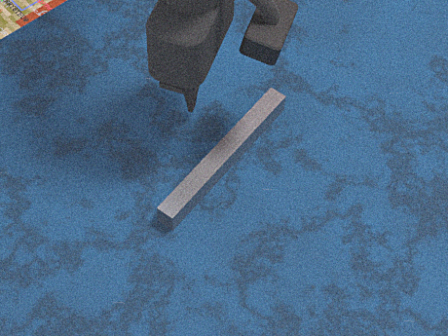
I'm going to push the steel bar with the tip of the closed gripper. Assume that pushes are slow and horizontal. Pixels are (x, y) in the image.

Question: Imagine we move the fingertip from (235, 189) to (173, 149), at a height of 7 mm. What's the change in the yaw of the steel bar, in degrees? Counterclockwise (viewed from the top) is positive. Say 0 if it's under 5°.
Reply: -36
